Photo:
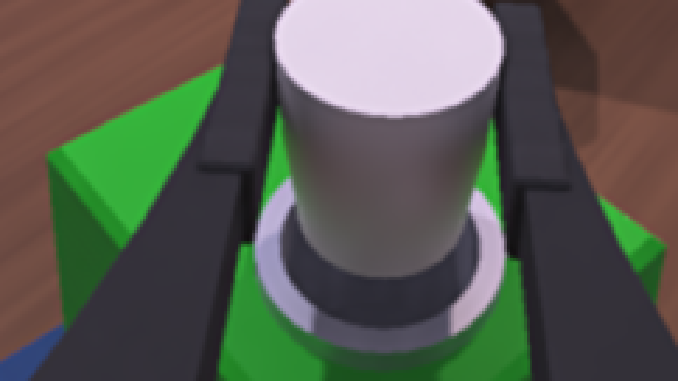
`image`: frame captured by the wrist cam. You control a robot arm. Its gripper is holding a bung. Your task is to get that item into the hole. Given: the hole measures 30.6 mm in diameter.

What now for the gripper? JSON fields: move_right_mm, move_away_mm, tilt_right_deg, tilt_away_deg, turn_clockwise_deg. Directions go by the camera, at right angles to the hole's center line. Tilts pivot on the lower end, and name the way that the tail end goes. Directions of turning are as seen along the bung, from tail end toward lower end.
{"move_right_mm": 0.0, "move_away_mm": 0.0, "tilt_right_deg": 0, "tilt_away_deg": 0, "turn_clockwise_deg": 0}

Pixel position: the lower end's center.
(381, 207)

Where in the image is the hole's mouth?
(380, 239)

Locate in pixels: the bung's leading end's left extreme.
(298, 203)

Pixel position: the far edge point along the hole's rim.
(383, 164)

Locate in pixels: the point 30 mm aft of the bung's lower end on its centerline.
(388, 42)

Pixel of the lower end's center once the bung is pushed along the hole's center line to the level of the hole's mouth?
(380, 239)

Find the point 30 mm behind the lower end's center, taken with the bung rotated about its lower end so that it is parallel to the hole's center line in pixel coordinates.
(388, 42)
